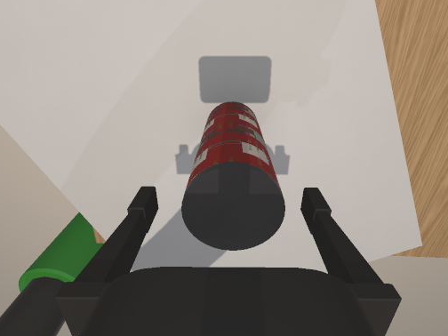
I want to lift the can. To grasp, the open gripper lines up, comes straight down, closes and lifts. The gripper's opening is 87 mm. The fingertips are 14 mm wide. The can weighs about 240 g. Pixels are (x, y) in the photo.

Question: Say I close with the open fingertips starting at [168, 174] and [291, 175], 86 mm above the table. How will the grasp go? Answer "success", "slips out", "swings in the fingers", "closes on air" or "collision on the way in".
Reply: success
